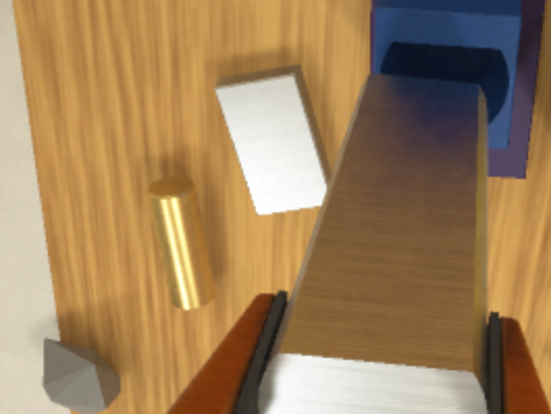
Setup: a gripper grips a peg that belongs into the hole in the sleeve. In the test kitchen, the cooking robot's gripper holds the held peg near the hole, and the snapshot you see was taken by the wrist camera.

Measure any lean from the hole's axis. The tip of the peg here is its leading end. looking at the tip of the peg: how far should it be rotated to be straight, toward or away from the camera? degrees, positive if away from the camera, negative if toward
-2°

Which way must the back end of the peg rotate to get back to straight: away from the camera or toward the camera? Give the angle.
Away from the camera, 2°

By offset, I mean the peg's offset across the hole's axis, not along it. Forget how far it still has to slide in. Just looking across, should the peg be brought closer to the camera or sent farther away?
closer

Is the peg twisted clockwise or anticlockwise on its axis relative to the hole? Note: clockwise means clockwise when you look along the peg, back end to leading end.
Clockwise

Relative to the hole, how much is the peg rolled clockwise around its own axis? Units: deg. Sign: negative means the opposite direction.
+2

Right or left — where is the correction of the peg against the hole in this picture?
Right

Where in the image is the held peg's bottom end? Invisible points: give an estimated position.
[421, 114]

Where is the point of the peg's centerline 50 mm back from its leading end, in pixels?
[405, 212]

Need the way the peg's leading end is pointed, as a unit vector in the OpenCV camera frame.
[0.05, -0.50, 0.87]

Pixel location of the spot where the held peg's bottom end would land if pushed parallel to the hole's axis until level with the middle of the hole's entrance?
[424, 95]
